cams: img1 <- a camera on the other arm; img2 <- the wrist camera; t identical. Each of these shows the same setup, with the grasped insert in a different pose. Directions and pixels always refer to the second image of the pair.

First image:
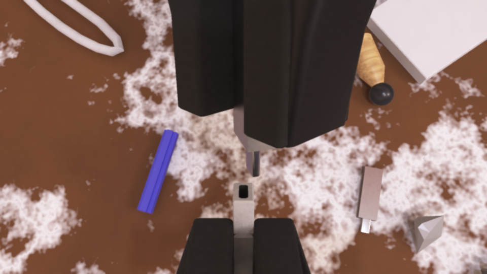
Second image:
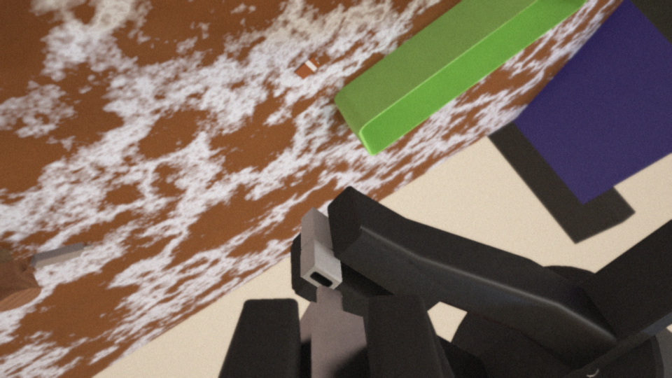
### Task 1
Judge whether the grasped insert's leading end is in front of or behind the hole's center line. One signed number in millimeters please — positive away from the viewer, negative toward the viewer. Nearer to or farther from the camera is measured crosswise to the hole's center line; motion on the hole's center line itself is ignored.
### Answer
-1.6
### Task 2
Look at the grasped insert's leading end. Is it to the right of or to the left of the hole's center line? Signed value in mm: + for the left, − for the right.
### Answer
-1.5
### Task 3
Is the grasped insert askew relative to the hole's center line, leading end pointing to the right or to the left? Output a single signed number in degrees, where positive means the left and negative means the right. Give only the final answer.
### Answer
0
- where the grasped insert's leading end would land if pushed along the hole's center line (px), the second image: [327, 273]
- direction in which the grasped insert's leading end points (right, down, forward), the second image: [-0.05, -0.51, 0.86]

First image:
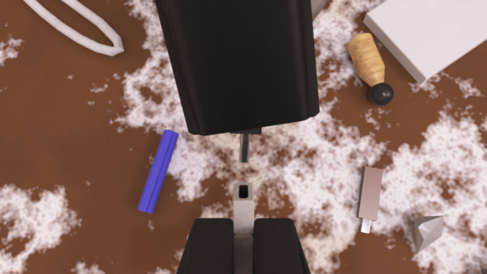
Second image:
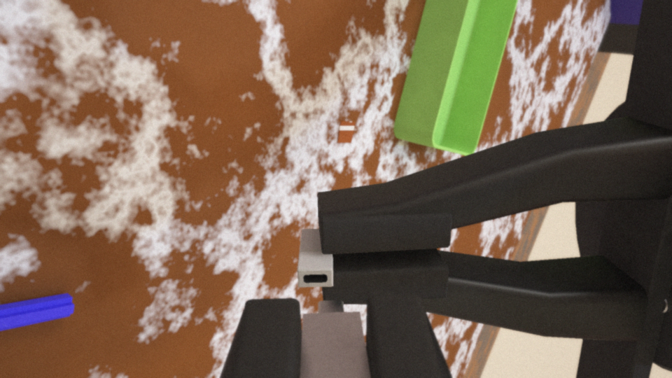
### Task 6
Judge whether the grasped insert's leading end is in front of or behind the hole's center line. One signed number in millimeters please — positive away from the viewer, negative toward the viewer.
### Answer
-0.3
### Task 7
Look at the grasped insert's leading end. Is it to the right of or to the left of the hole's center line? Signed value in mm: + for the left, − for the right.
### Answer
-3.5
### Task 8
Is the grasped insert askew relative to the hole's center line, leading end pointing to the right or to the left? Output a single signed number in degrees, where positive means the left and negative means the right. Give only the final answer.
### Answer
1
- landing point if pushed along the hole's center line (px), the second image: [330, 277]
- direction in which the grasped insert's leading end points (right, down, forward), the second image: [-0.04, -0.30, 0.95]

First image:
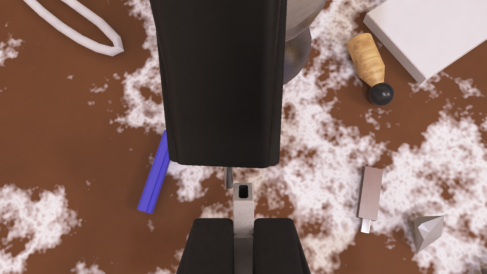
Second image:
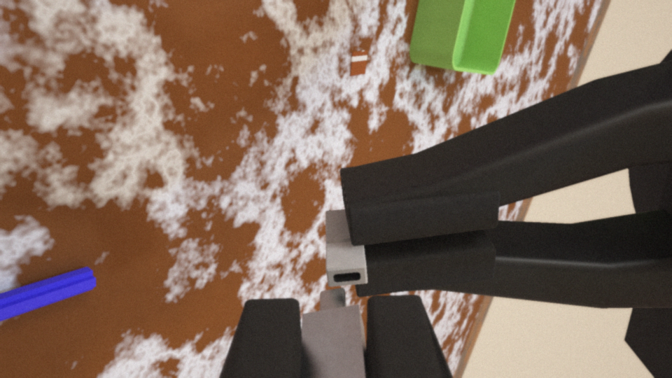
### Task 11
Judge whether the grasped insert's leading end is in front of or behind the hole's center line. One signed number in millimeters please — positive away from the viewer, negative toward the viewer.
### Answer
3.8
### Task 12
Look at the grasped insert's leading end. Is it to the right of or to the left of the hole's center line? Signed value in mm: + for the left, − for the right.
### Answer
3.1
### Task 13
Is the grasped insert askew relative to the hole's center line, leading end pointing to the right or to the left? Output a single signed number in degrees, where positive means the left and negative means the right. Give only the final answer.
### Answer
0
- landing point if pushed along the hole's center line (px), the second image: [332, 292]
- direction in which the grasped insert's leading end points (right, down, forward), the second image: [-0.02, -0.49, 0.87]

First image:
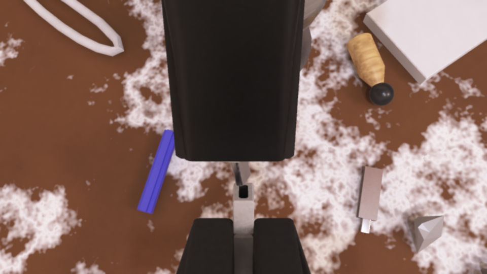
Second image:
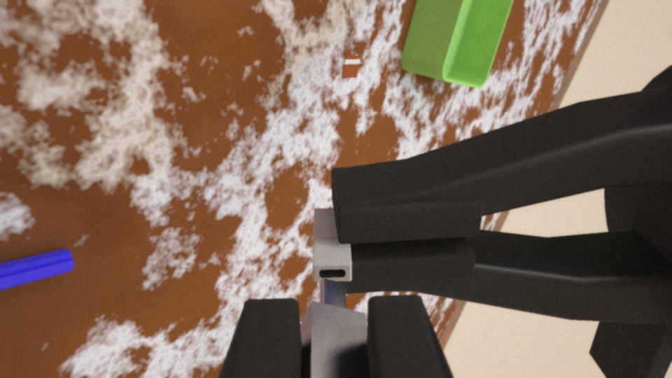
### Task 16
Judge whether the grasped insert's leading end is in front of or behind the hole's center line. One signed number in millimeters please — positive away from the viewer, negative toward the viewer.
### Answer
0.0
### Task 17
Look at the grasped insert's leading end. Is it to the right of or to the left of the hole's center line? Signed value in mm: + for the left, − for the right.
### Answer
0.0
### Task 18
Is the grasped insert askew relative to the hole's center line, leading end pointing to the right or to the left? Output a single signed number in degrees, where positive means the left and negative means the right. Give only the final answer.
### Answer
0
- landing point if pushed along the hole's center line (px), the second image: [332, 273]
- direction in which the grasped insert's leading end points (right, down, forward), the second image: [-0.03, -0.64, 0.77]

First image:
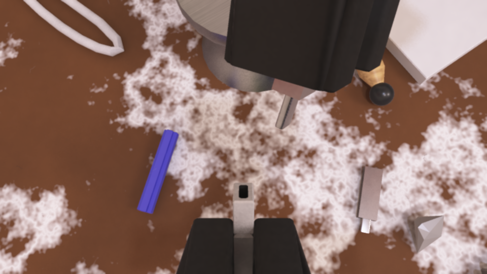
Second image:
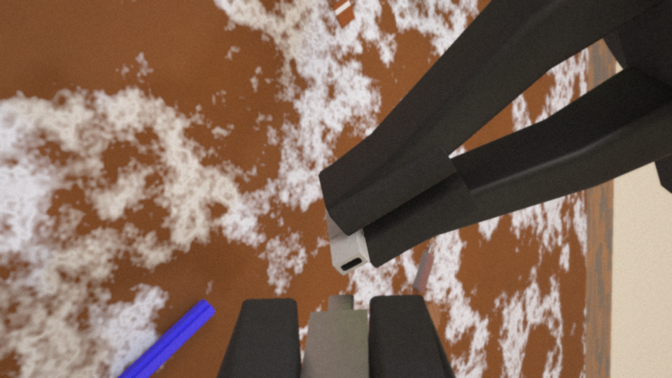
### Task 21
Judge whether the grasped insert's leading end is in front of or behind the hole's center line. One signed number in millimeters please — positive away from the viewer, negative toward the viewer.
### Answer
-7.6
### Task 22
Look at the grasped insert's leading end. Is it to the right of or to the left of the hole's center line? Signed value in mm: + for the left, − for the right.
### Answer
3.4
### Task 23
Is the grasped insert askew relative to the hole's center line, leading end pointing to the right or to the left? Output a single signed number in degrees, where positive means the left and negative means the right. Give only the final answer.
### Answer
-7
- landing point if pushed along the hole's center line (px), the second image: [334, 243]
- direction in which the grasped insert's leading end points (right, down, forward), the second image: [0.05, -0.39, 0.92]

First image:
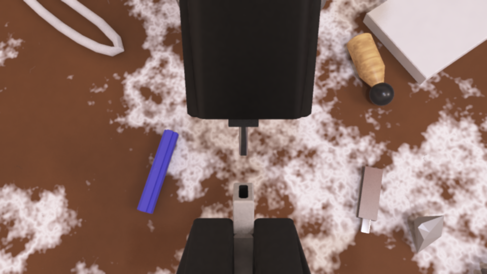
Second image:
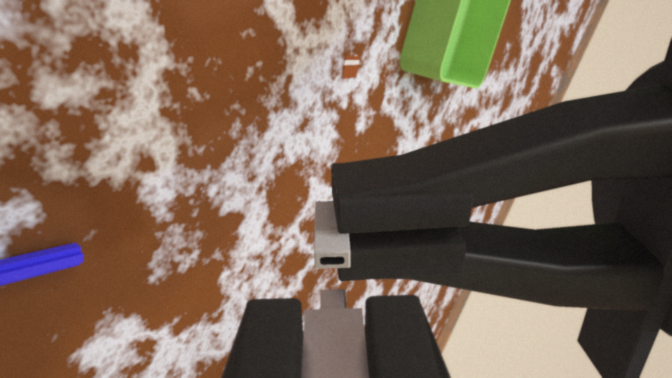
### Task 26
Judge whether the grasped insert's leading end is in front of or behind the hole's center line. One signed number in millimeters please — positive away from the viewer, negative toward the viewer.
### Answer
0.0
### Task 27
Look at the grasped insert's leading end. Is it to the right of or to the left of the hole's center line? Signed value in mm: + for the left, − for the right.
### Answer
0.0
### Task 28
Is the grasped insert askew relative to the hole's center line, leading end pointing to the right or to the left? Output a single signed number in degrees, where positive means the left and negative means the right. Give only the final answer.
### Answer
0
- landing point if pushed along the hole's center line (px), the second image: [332, 260]
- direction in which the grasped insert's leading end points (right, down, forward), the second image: [-0.02, -0.49, 0.87]
